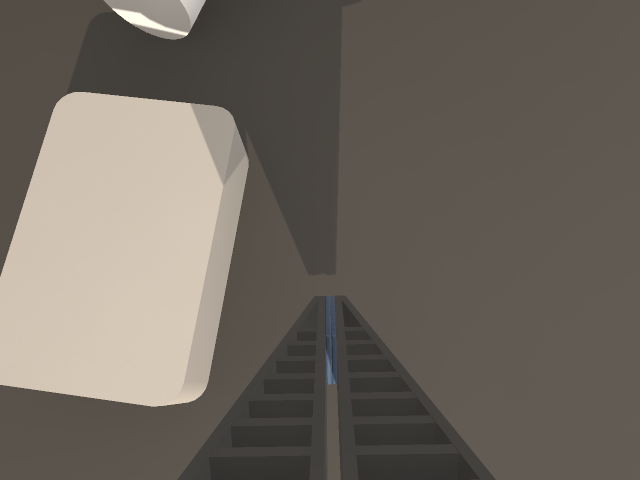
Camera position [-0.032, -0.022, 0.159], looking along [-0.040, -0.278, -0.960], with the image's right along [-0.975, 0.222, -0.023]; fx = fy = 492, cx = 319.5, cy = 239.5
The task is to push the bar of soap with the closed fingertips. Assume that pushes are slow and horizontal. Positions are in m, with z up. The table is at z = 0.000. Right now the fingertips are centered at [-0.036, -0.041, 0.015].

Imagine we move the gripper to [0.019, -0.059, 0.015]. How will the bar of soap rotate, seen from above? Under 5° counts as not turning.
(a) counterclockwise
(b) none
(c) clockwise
c
